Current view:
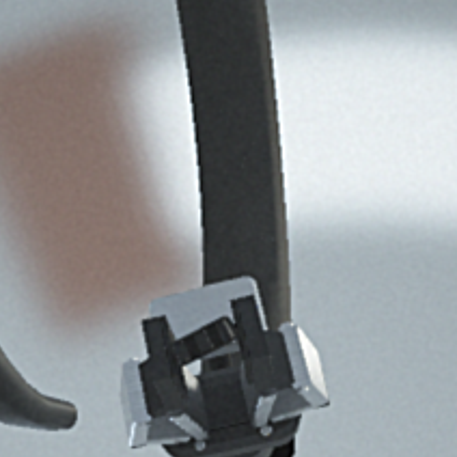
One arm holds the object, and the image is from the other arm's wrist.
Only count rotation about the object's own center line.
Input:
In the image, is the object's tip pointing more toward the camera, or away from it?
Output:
Toward
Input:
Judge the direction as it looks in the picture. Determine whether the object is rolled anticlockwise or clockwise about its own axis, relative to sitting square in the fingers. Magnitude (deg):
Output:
15° anticlockwise
